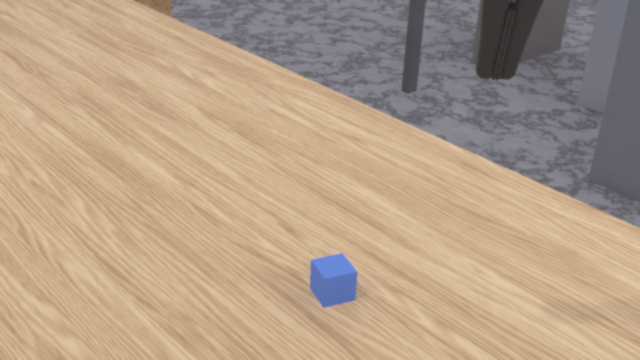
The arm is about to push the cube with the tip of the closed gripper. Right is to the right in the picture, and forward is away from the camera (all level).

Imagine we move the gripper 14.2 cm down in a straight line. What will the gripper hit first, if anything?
Nothing
